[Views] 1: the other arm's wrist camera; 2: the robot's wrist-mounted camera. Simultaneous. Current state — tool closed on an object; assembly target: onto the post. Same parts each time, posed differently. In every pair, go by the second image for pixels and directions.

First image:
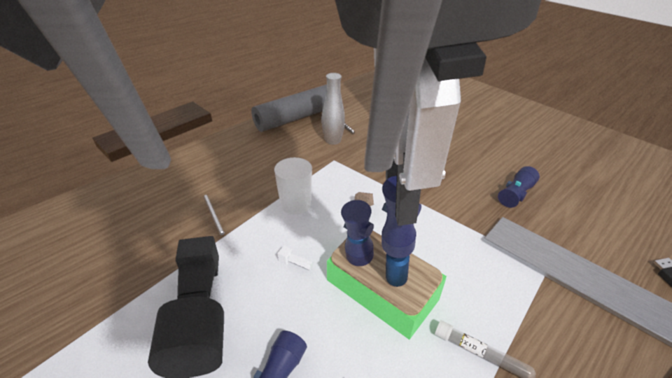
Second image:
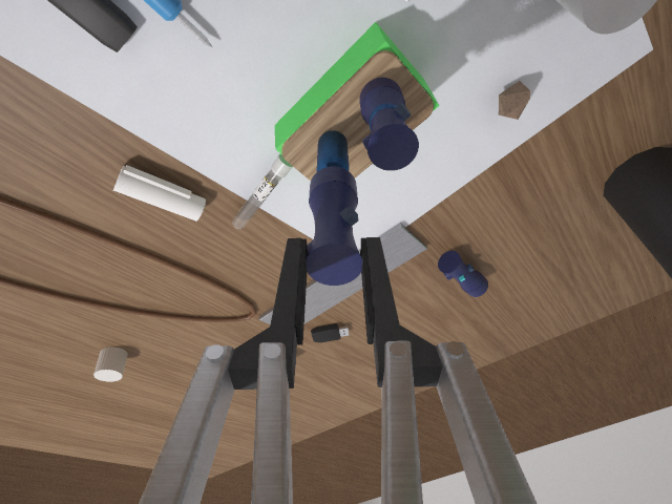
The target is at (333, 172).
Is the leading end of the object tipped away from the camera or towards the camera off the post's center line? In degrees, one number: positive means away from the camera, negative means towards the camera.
0

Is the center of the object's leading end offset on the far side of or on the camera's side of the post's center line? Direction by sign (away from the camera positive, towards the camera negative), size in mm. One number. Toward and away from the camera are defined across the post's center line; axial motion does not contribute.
0.0

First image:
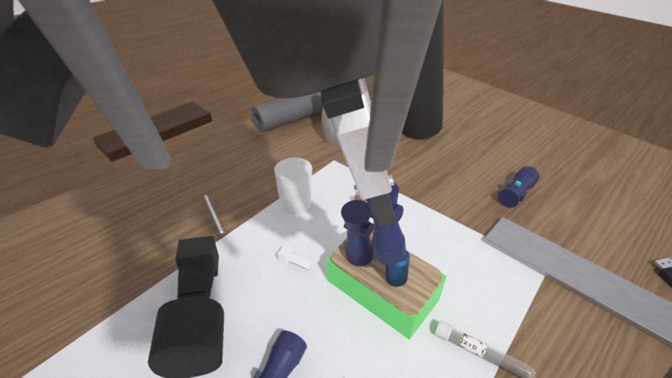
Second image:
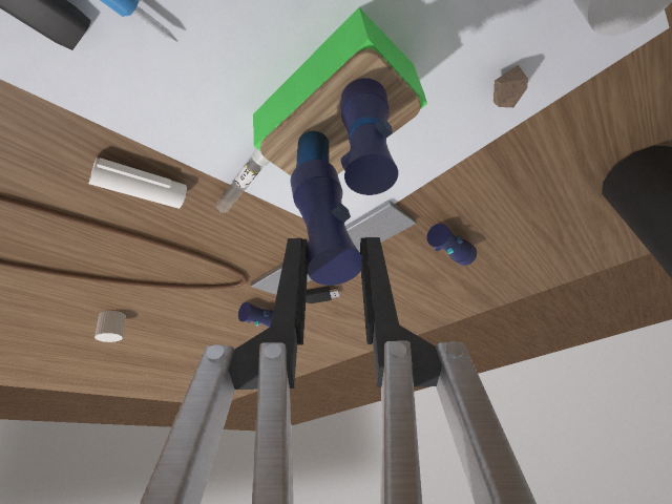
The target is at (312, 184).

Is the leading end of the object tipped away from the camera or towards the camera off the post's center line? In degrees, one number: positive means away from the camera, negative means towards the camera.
5

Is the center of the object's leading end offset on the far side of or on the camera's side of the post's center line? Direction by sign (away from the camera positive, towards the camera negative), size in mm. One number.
-4.9

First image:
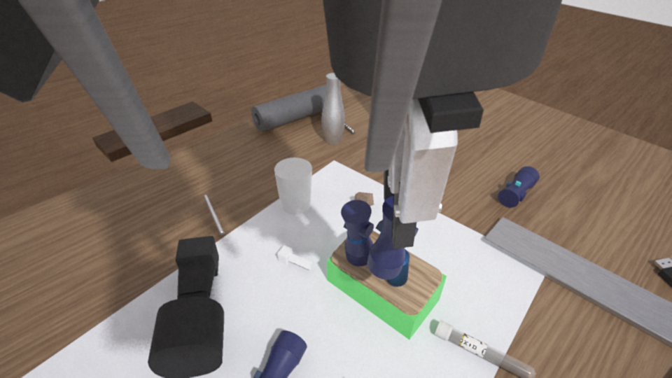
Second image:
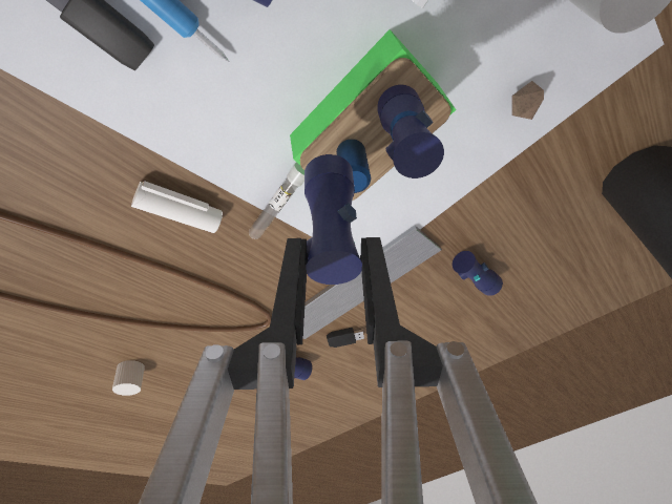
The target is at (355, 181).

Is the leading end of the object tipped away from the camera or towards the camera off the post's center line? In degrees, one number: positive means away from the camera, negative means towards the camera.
-10

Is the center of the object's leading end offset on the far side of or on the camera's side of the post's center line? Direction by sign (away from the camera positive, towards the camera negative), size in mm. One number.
-12.0

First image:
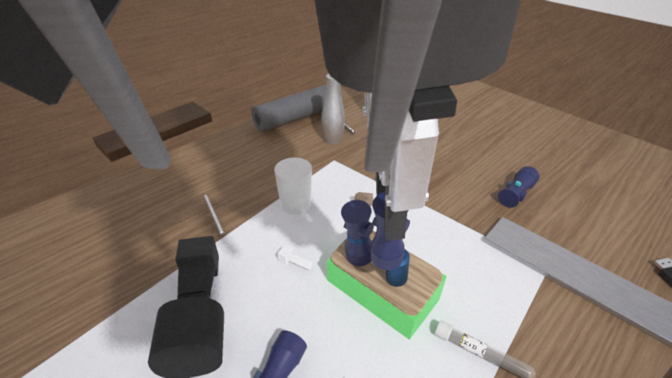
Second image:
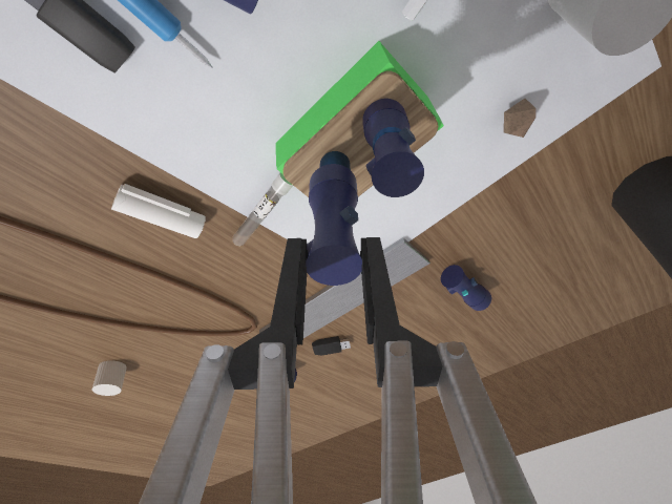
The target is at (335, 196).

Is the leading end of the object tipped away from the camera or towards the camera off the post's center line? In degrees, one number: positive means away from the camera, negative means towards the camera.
-2

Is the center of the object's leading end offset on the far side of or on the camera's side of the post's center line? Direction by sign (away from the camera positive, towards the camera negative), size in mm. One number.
-7.3

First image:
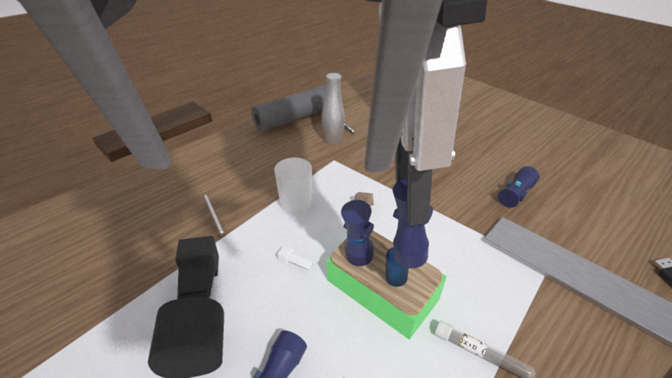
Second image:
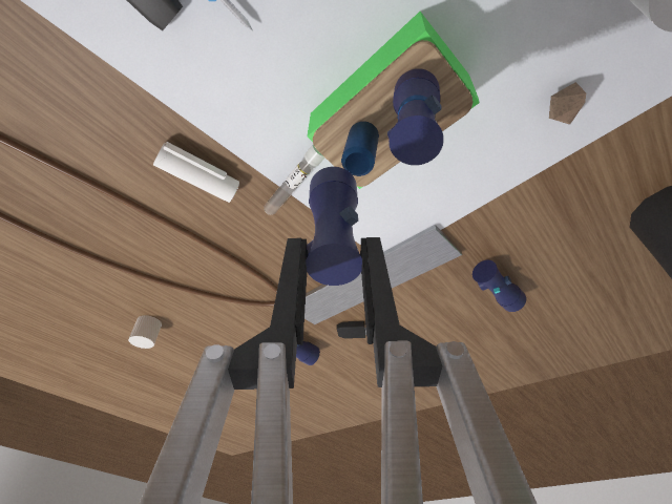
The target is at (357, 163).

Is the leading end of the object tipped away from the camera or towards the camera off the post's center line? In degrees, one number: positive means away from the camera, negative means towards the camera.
2

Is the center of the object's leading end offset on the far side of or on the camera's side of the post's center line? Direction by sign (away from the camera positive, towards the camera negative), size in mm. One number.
7.4
